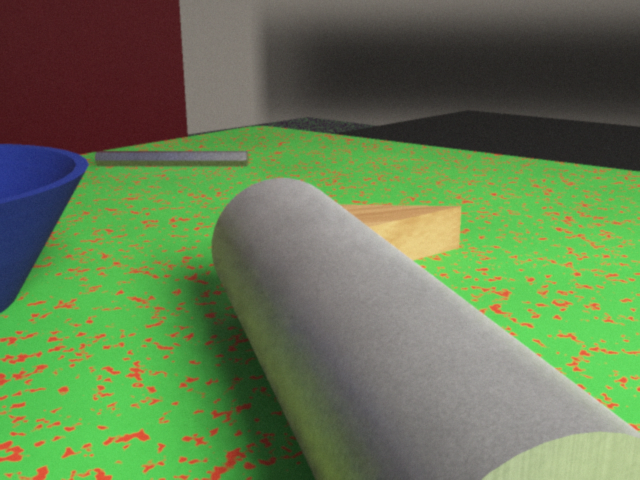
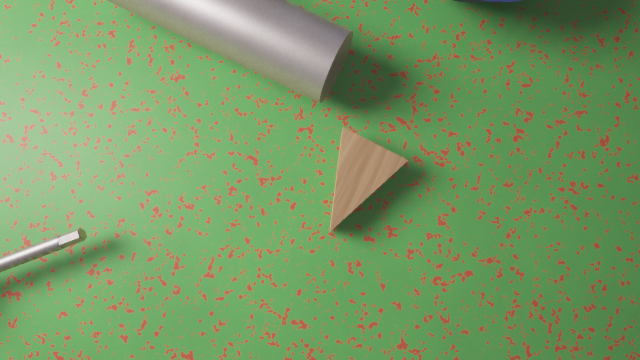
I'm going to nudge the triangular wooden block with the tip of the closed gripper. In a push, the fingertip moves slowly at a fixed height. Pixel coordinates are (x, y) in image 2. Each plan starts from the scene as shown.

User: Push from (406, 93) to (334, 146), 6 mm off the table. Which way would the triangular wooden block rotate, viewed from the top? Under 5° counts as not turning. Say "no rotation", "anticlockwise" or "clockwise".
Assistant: anticlockwise

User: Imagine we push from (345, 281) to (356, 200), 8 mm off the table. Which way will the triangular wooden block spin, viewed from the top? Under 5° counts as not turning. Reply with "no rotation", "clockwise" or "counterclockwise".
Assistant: clockwise

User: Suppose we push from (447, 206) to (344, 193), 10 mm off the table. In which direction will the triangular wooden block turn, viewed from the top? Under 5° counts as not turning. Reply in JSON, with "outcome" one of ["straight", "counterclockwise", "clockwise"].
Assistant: {"outcome": "clockwise"}

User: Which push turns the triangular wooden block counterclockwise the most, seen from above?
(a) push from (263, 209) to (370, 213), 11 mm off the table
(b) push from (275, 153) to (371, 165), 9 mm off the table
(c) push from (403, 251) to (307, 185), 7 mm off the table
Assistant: (a)

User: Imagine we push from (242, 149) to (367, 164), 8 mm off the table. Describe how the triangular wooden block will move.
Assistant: It slides, and turns clockwise by about 50° (seen from above).

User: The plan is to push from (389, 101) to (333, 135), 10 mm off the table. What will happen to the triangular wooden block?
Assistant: It slides, and turns counterclockwise by about 30° (seen from above).

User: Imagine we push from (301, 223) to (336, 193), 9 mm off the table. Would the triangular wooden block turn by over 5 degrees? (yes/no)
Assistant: yes

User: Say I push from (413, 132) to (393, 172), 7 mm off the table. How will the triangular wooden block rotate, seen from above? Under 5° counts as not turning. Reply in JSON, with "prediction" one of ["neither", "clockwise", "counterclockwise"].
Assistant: {"prediction": "clockwise"}
